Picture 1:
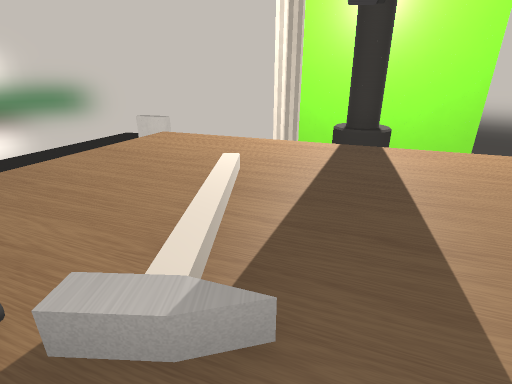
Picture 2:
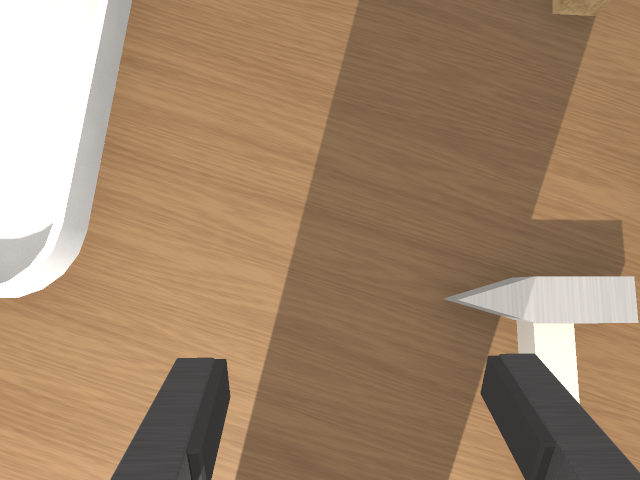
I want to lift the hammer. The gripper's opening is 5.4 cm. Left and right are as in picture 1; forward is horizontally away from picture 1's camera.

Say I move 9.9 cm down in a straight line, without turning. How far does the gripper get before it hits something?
All the way
